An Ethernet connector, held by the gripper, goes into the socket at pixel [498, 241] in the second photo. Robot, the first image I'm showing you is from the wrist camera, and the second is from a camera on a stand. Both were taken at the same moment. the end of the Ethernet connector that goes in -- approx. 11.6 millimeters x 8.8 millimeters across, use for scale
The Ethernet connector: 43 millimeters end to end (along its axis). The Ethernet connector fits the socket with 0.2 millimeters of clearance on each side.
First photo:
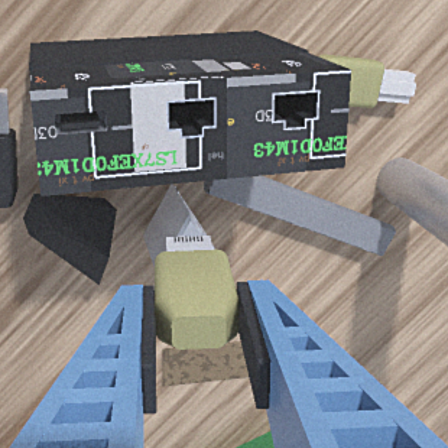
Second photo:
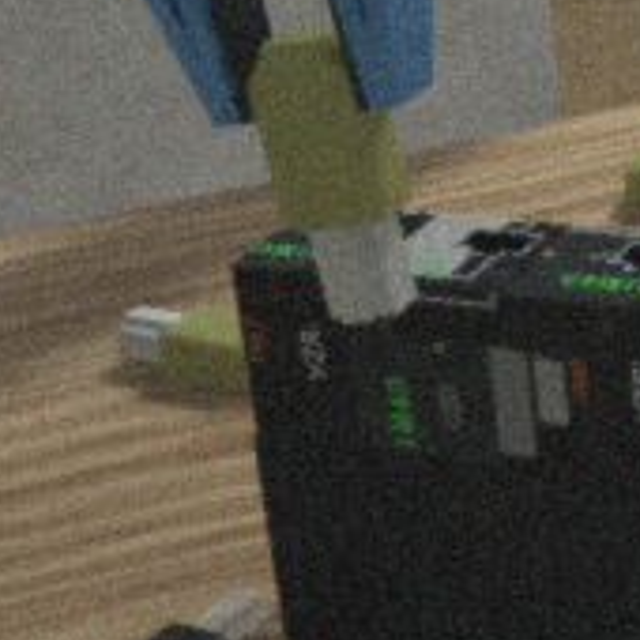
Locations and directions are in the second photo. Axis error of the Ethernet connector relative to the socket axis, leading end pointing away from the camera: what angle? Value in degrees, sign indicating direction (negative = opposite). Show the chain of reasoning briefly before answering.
If it were straight, the Ethernet connector would be seen about 66° from end-on
It's seen about 73° from end-on
Its tail end leans 73 - 66 = 7° away from the camera, so its leading end points towards the camera
Final answer: -7

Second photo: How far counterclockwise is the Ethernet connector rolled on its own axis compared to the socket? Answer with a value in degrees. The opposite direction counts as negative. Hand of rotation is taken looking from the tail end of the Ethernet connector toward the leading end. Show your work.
Across its leading end, its midline runs from [342, 310] to [408, 306]
Matched to the socket, that would run from [342, 310] to [408, 306]
So it's rolled about 0°
Final answer: 0

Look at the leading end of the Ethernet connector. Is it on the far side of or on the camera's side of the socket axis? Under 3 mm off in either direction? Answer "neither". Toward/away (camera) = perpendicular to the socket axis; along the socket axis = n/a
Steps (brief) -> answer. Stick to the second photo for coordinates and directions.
The second photo: leading end at [375, 308], socket at [498, 241]
The first photo: leading end at [188, 247], socket at [191, 114]
Let g be the gap along the axis, d the offset away from the second photo's camera, and s the offset to the right in the second photo
s ≈ -20.1 mm
In the second photo it looks -7.7 mm out along the axis: 0.92 g + 0.38 d + 0.01 s = -7.7
In the first photo it looks 25.3 mm out along the axis: 0.32 g - 0.94 d + 0.15 s = 25.3
Solving: g = 3.8 mm, d = -28.8 mm
Final answer: camera's side

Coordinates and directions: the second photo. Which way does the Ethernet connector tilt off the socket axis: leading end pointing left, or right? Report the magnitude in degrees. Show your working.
Leading end at [375, 308]
30 mm back along its center line: [324, 117]
If it were straight, that would be at [349, 119]
The difference has a component of 25.6 px left
At about 6.89 px/mm, that's 25.6 / 6.89 = 3.7 mm
Its tail end leans asin(3.7 / 30) = 7° that way, so its leading end points right
Final answer: right, 7°

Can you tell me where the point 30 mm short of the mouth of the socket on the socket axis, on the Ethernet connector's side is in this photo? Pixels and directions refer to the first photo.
[222, 148]

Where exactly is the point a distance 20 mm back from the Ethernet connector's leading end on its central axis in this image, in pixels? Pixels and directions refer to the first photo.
[192, 281]

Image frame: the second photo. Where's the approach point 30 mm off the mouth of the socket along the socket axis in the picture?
[477, 64]

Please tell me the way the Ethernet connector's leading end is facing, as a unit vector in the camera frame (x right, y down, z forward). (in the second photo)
[0.24, 0.95, 0.19]

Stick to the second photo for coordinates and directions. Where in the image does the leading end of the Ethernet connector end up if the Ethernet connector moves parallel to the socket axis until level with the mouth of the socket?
[378, 332]

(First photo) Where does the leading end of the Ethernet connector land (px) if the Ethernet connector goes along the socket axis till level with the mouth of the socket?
[185, 241]

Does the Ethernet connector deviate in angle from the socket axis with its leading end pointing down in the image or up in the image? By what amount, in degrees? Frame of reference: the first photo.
down, 1°
